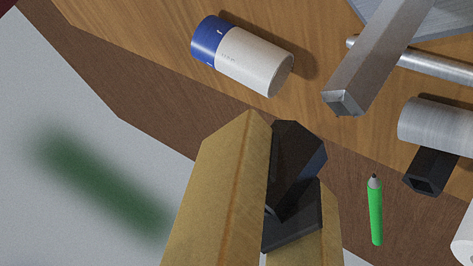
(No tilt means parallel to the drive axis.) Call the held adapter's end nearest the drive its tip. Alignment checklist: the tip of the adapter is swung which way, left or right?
right
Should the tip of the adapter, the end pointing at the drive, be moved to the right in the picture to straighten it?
No
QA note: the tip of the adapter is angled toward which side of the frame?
Right
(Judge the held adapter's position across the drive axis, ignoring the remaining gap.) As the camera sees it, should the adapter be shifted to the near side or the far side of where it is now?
the near side
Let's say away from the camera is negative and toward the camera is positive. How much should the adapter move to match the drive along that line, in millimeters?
+20 mm
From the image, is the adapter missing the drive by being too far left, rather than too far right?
Yes
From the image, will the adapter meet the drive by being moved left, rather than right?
No
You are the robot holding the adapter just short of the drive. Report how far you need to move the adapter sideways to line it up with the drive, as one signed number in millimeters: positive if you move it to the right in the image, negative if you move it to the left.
+4 mm
